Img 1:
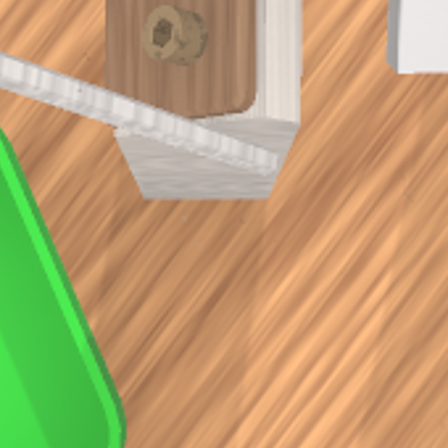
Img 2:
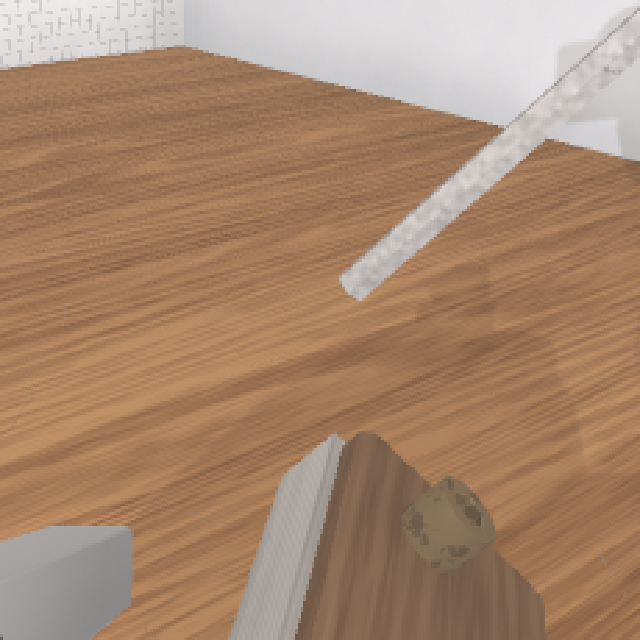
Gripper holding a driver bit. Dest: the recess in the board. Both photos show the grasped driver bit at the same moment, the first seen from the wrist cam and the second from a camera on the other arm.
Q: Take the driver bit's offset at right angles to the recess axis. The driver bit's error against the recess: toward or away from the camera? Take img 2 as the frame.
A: Away
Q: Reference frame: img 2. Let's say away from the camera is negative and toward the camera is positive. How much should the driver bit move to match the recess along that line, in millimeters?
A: +15 mm
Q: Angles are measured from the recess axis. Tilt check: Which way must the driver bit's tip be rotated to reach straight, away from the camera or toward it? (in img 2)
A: The tip must be rotated 7° toward the camera.
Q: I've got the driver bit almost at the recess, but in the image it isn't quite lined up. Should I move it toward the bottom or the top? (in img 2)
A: bottom
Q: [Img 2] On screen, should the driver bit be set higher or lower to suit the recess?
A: lower
